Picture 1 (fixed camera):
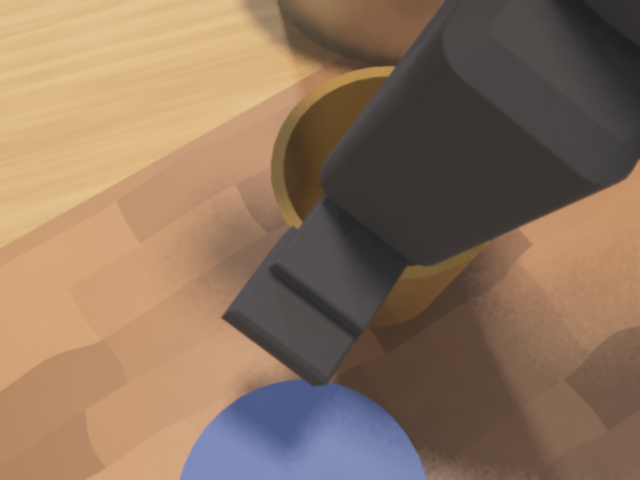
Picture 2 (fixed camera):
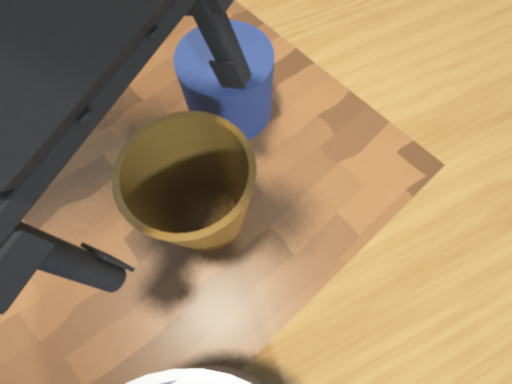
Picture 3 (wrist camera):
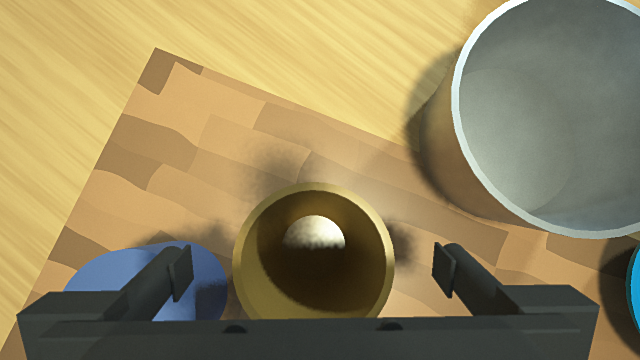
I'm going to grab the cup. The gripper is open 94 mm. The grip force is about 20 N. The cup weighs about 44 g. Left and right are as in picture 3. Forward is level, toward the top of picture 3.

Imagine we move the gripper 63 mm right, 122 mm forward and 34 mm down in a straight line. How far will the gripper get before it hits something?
About 45 mm
